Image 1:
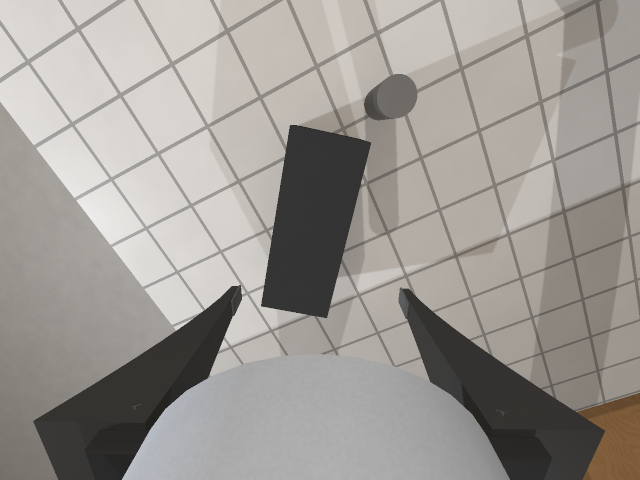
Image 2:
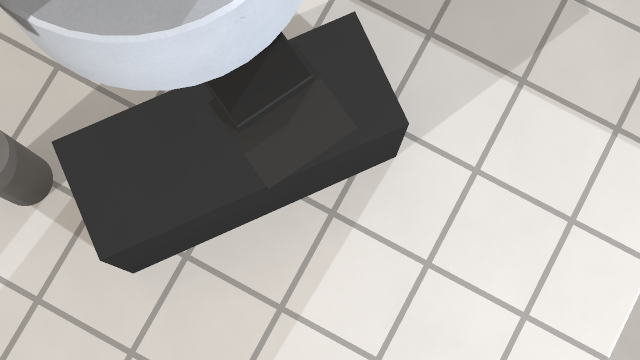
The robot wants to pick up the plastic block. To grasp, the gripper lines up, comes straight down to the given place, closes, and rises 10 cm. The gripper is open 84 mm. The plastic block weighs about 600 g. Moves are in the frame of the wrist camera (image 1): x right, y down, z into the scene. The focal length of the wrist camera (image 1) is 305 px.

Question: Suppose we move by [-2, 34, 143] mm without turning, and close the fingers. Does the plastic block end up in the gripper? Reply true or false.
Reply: false
